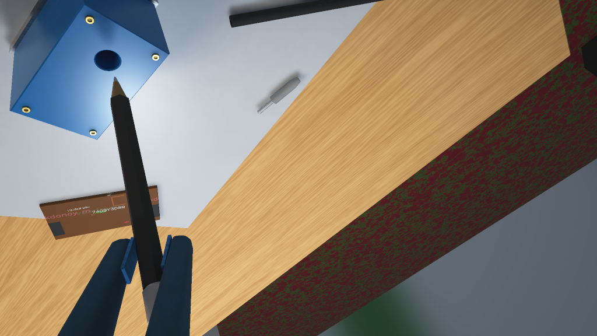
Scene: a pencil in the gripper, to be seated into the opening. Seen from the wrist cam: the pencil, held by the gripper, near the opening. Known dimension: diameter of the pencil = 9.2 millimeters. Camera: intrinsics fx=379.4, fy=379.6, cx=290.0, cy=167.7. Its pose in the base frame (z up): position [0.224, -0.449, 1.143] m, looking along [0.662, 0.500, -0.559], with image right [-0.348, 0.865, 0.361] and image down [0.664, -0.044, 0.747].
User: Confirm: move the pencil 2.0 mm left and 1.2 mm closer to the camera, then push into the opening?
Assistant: Yes. It's already straight, so go ahead.

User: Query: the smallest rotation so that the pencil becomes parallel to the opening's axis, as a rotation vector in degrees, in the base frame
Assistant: [1, -1, 0]

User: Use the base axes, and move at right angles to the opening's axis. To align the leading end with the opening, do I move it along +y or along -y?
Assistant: -y

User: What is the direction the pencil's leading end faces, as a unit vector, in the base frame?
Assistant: [-0.02, -0.02, -1.00]

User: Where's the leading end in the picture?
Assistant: x=114, y=77

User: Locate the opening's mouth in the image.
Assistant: x=107, y=60

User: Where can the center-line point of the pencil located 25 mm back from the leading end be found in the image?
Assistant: x=121, y=110

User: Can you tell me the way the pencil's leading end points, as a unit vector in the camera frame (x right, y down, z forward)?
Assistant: [-0.37, -0.76, 0.54]

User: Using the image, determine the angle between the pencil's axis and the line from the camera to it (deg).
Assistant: 37.9

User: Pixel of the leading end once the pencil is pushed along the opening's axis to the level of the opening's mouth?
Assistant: x=112, y=62

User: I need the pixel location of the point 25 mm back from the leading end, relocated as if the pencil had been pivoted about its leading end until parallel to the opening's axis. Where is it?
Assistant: x=120, y=110
